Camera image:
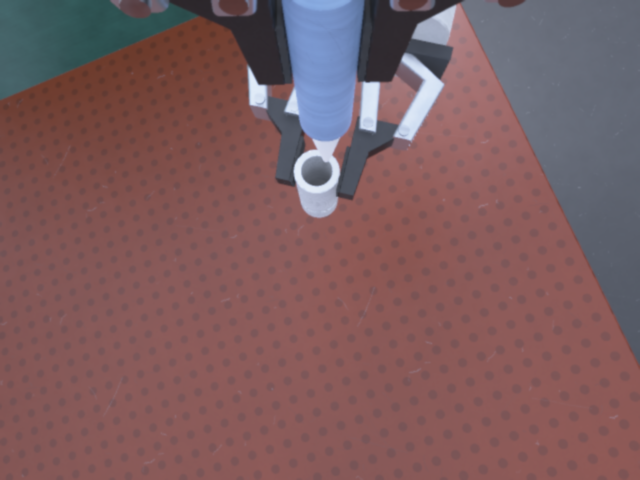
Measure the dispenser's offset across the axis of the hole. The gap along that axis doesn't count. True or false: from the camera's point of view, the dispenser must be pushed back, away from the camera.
True
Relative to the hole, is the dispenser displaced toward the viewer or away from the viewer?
Toward the viewer
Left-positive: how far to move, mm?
4 mm
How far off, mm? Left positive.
-4 mm
